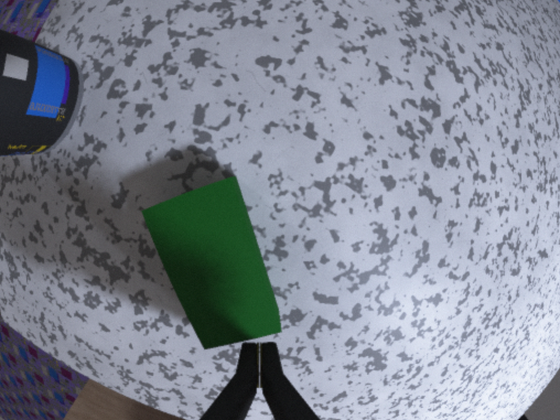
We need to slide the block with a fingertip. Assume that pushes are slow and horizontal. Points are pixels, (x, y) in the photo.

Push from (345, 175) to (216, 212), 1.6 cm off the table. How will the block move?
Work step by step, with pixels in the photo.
In the photo, it goes mostly left.
The center of mass is at (217, 266). Projected to the push's height, it's at (216, 270).
The push's line passes above the center of mass.
Pushing left, above the center of mass, turns it counterclockwise.
Answer: It slides, and turns counterclockwise by about 25° (seen from above).
